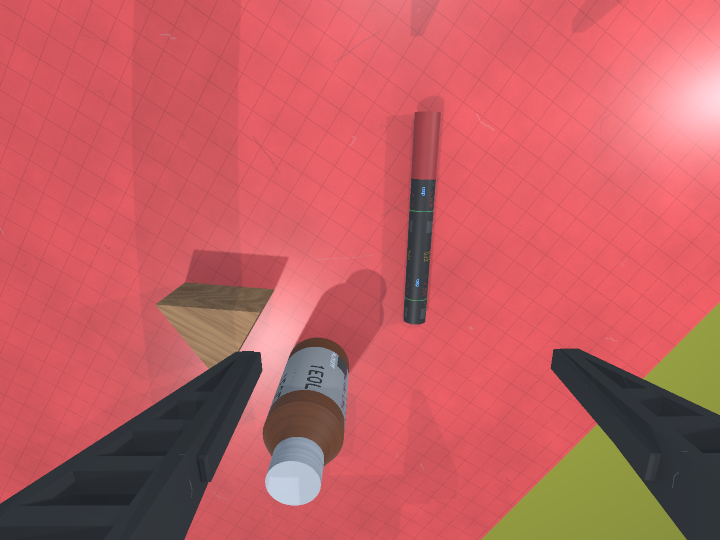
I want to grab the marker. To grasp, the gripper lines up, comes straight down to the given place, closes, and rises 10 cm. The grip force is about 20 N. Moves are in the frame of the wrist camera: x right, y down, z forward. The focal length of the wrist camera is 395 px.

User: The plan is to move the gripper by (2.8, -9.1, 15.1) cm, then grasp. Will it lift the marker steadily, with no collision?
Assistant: Yes.
